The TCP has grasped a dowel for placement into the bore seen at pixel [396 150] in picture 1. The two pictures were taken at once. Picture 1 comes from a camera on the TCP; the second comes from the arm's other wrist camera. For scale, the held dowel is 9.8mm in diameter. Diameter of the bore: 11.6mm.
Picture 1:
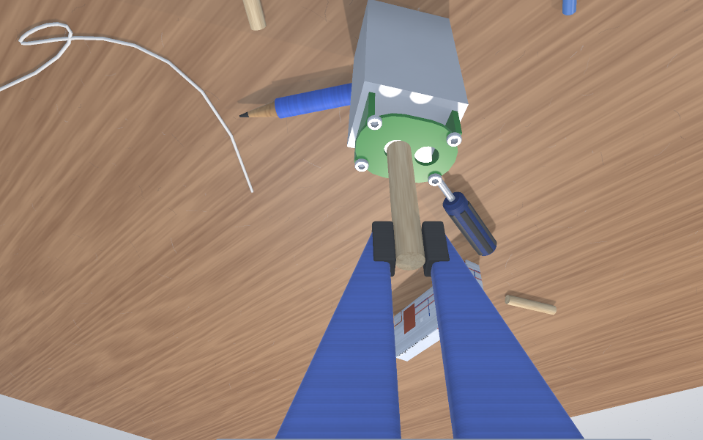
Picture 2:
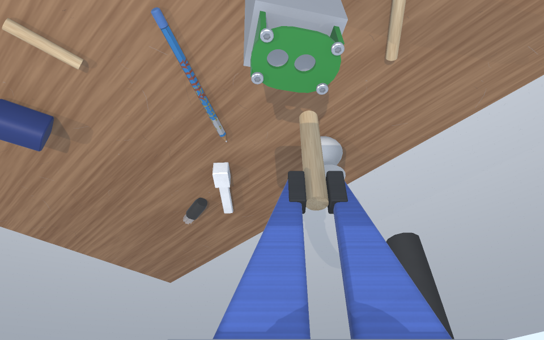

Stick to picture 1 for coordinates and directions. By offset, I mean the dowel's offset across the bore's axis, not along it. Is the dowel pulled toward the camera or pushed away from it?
pulled
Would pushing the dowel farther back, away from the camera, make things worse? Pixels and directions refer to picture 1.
No
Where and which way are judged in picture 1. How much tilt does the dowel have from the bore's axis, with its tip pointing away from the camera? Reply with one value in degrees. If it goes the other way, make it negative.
-1.1
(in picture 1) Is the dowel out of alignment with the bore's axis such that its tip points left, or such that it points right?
Left
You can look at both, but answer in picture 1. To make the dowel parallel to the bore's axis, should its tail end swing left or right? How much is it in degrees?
2.2 degrees left
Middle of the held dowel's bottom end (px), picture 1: [398, 150]
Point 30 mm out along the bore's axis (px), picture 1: [397, 194]
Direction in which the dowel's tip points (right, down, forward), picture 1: [0.00, -0.74, 0.67]
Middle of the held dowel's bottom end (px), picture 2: [308, 118]
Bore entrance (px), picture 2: [305, 64]
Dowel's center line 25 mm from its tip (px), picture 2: [311, 151]
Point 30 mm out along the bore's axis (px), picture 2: [311, 99]
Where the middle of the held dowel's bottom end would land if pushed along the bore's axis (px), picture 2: [304, 91]
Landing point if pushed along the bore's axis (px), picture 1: [397, 117]
